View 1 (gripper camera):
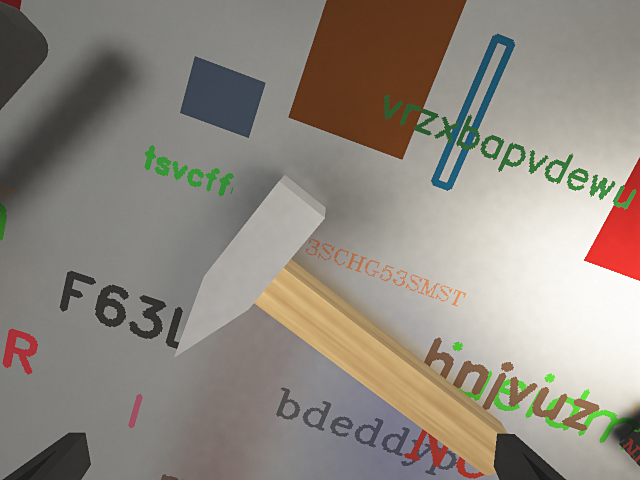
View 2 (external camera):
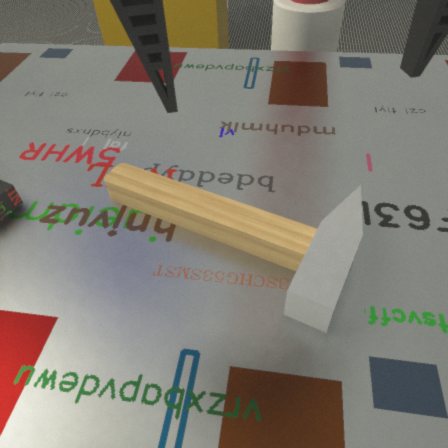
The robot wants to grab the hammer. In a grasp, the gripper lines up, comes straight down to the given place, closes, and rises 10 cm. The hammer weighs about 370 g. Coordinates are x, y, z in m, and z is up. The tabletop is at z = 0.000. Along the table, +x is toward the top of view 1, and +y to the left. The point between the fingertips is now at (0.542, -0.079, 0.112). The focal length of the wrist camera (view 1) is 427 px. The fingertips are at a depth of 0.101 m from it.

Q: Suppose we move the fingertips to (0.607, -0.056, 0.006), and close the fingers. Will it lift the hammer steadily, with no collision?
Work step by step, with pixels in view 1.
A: Open fingertips: (148, 150) and (366, 148)
Their height above the table: 0.006 m
Way in: clear.
Between the pads: nothing. They close 0.007 m to the side of it.
Answer: No
